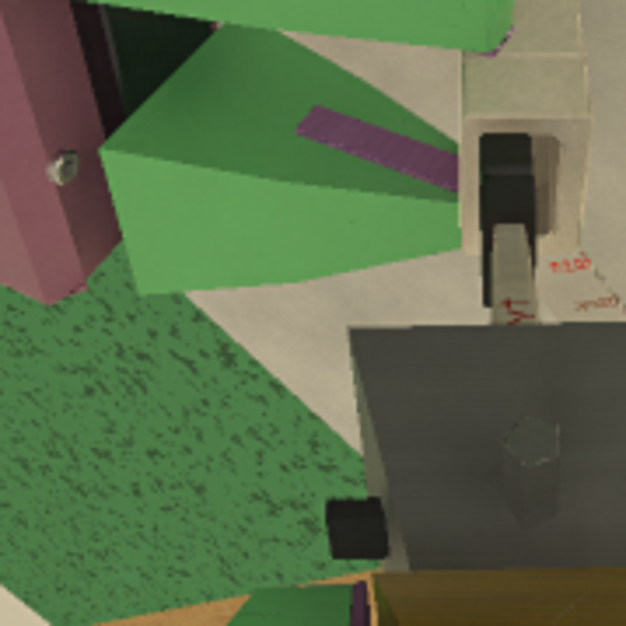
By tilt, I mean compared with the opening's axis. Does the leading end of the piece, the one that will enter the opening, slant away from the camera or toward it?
away

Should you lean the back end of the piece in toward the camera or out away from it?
away

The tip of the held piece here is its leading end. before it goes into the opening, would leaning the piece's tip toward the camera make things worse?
no

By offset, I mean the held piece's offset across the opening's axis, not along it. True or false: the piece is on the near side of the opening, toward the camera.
True

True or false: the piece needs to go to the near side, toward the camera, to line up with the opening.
False

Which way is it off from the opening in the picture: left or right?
Left

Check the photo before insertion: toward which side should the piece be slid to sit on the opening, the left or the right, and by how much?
The right, 2.1 mm

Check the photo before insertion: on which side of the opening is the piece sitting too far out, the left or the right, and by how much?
The left, 2.1 mm
